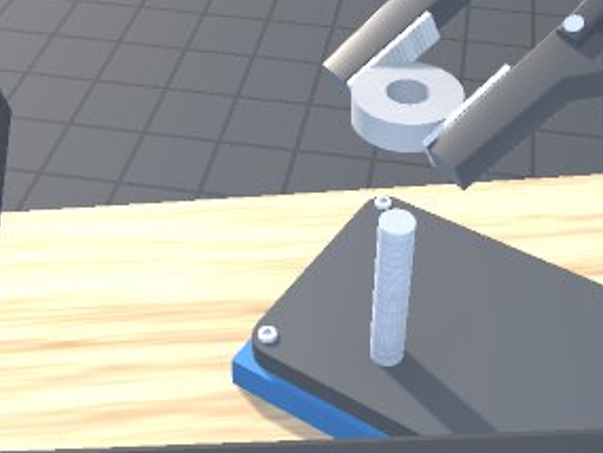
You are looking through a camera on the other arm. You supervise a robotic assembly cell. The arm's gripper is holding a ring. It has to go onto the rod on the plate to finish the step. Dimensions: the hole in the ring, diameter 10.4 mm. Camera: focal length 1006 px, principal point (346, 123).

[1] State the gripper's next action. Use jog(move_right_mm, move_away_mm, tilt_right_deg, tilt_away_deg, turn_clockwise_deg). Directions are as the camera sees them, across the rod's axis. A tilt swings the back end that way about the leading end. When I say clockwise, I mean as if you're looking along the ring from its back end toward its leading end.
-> jog(-0.1, -3.9, 1, -2, 0)
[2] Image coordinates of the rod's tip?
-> (397, 221)
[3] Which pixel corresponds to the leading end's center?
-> (405, 119)
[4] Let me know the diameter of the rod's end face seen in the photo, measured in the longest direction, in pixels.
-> 37 px
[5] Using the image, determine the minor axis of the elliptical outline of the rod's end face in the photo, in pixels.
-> 25 px
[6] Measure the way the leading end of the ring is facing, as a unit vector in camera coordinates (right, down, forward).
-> [-0.02, 0.81, 0.59]
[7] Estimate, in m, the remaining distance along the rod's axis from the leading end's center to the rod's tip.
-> 0.0293 m
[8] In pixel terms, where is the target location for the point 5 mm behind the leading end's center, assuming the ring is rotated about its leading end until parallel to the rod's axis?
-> (407, 102)
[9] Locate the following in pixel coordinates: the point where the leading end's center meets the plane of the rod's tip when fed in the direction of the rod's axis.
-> (398, 211)
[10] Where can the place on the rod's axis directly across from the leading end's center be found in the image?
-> (404, 129)
